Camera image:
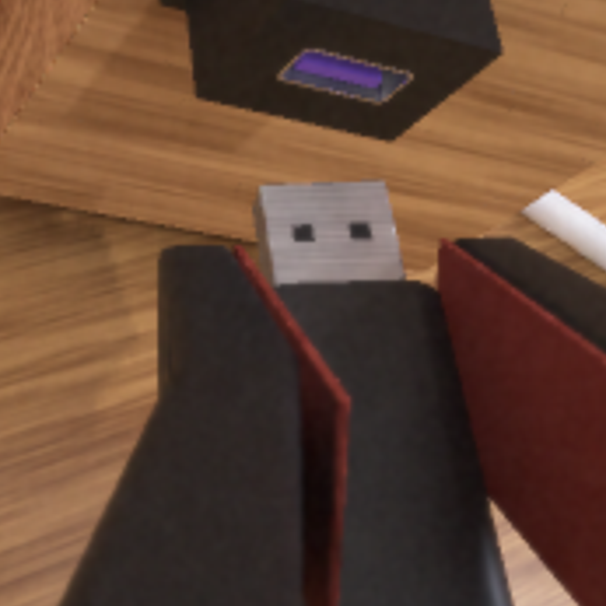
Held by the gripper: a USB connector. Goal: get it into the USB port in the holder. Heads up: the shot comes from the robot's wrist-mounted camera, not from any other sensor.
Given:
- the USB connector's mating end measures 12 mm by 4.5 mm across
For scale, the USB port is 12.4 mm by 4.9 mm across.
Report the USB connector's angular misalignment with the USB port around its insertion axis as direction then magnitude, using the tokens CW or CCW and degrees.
CCW 23
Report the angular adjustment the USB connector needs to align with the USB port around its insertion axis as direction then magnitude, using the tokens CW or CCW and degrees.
CW 23
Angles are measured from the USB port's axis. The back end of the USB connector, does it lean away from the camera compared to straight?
No
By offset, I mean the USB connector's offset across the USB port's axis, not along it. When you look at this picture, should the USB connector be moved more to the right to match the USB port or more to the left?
right
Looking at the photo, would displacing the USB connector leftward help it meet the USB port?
No
